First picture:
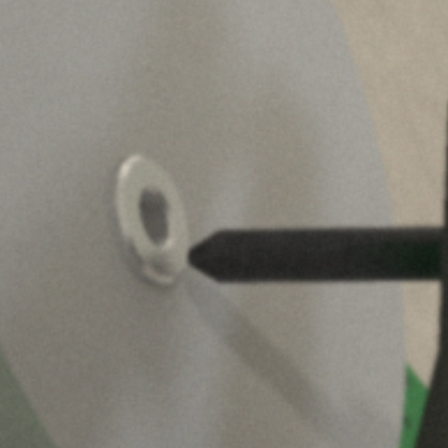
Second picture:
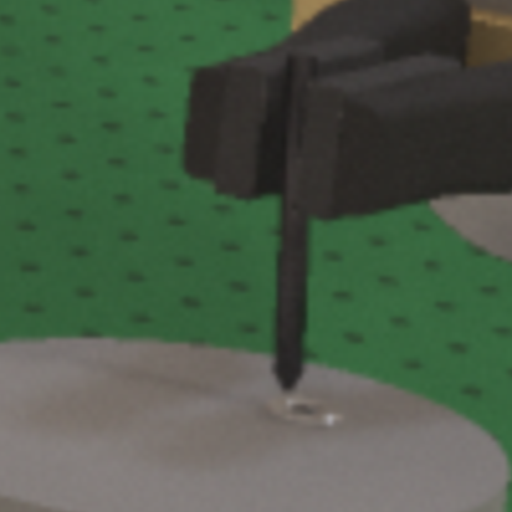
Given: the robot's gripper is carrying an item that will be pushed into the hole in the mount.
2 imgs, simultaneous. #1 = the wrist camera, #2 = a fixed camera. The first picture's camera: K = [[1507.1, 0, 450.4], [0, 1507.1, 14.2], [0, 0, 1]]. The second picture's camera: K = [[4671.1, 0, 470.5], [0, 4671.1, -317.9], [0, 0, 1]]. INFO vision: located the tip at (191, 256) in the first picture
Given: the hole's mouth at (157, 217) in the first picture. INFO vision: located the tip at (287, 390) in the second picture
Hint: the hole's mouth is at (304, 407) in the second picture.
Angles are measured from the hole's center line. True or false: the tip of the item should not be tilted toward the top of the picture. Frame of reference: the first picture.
True
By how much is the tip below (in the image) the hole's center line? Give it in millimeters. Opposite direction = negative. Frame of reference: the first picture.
4.0
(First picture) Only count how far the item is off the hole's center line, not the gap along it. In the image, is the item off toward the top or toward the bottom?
Bottom
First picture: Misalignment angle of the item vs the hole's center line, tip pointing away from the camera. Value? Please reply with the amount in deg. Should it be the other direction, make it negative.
0
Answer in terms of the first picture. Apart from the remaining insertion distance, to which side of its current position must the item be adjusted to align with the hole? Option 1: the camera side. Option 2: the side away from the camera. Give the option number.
1
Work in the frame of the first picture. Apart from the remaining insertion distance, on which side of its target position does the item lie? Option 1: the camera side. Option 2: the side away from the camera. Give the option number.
2
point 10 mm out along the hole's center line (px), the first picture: (263, 185)
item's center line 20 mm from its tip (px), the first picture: (418, 253)
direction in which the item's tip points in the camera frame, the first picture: [-0.96, 0.06, 0.27]
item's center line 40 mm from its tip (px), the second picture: (299, 107)
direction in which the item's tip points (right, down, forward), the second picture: [-0.04, 0.99, -0.11]
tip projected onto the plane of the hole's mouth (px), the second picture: (286, 399)
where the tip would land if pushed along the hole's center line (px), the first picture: (178, 260)
